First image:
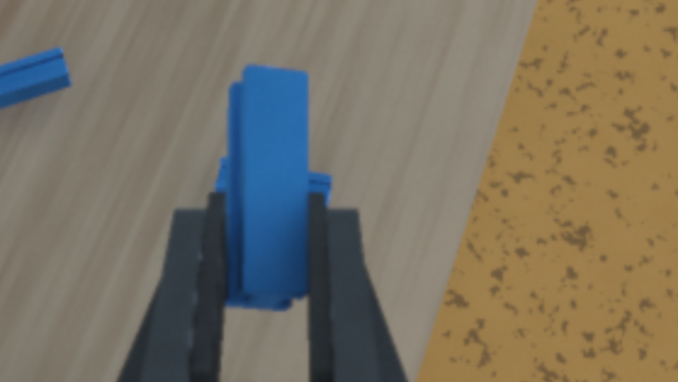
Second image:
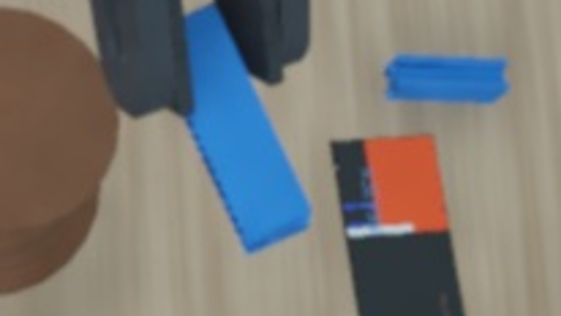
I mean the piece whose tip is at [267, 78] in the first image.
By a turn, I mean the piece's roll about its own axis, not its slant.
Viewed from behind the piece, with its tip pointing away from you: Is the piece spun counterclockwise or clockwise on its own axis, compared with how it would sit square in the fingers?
clockwise
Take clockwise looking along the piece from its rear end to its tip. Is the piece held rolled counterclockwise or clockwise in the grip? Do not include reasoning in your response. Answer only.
clockwise
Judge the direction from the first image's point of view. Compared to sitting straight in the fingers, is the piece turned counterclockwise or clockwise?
clockwise
